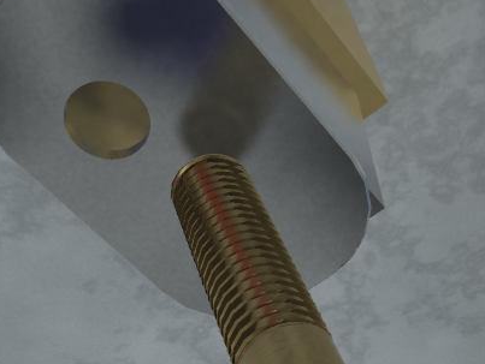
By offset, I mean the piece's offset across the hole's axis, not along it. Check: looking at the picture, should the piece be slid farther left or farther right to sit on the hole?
Farther left
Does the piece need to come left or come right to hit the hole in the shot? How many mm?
Left, 16 mm
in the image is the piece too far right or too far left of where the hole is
too far right
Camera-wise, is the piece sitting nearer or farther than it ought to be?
farther
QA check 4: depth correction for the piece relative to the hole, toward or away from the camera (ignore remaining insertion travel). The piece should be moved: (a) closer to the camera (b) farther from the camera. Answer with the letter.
a
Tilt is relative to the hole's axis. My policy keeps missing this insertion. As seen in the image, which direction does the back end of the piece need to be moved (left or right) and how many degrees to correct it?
Left, 13 degrees
